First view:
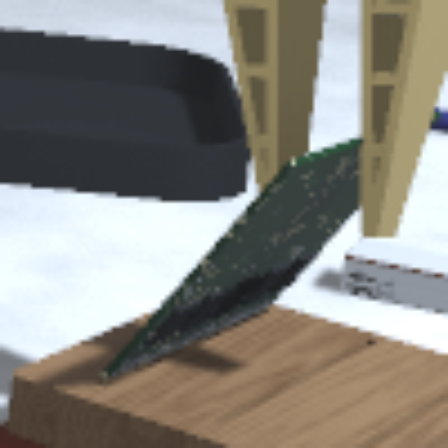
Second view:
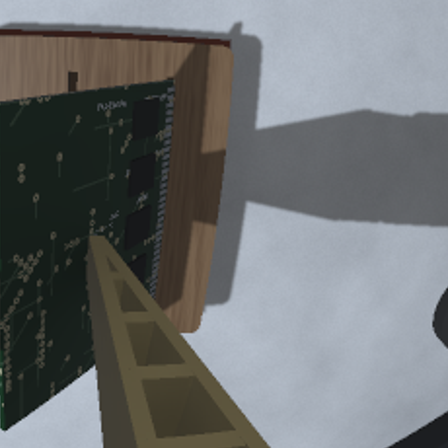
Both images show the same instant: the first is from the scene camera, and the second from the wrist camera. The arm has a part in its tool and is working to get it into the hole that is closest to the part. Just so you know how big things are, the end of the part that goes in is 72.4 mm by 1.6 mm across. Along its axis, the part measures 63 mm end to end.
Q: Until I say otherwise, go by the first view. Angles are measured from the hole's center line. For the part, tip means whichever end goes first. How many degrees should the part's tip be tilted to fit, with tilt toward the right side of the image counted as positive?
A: 29.8°
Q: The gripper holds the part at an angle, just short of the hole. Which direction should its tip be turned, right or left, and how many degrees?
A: Right, 29.8 degrees
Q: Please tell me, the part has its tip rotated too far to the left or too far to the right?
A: Too far to the left.
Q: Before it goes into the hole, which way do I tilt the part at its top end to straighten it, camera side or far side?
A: Far side
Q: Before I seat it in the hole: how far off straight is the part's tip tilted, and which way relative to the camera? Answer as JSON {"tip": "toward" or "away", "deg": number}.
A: {"tip": "away", "deg": 15.6}
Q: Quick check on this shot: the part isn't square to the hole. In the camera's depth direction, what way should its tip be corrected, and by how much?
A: Toward the camera, 15.6°
